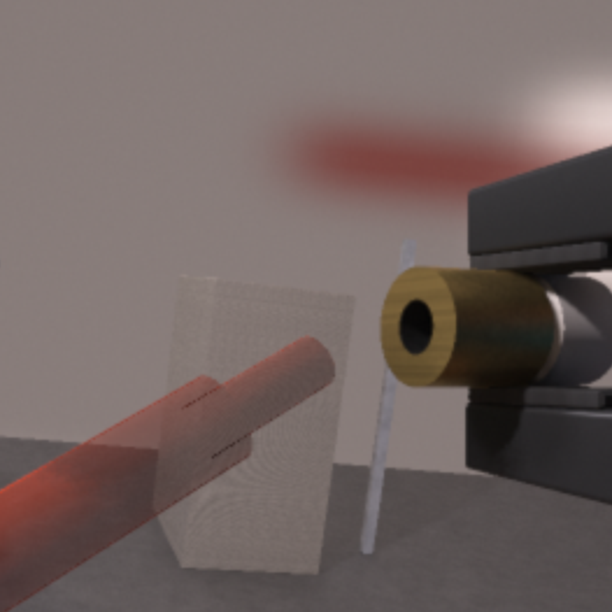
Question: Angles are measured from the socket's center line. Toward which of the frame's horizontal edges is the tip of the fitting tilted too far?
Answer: Toward the top edge

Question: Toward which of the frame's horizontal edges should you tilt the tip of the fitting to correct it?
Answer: Toward the bottom edge

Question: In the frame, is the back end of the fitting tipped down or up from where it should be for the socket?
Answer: down

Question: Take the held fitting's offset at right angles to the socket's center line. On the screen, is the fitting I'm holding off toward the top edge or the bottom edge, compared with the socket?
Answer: bottom

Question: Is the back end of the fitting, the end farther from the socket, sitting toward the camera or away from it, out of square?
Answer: Toward the camera

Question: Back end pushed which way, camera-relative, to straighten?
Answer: Away from the camera.
